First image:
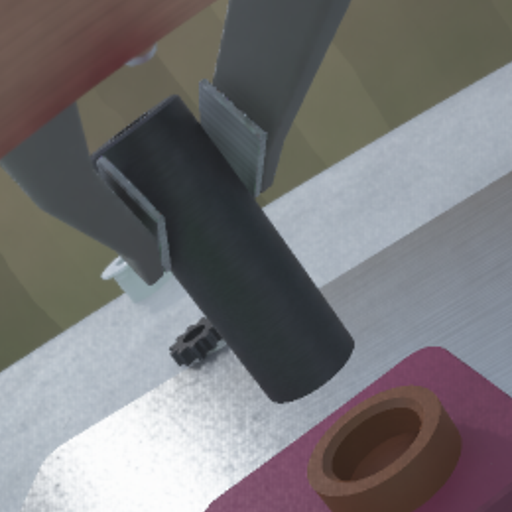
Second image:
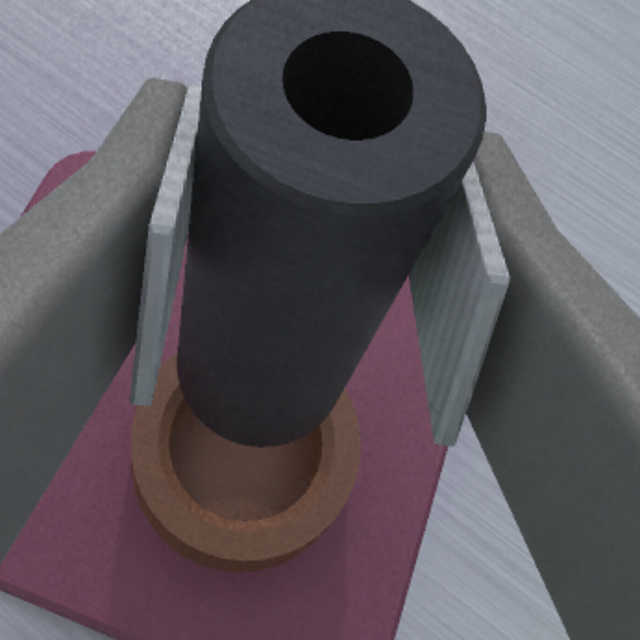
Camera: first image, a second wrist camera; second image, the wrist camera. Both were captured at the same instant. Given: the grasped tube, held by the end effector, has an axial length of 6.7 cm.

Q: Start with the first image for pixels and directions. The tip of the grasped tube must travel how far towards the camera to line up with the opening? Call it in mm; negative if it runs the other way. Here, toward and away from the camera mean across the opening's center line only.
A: 4.0
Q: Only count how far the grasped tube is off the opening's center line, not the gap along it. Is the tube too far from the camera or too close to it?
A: Too far from the camera, by 4.0 mm.
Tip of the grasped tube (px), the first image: (310, 367)
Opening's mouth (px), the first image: (371, 438)
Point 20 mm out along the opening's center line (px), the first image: (326, 375)
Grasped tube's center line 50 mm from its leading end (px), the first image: (178, 189)
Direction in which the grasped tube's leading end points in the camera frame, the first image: [0.58, 0.75, 0.32]
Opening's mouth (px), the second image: (247, 438)
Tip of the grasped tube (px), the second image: (261, 362)
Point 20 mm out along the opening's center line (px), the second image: (261, 398)
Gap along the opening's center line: 22.2 mm
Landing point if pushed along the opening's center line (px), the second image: (246, 409)
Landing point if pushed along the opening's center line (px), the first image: (360, 436)
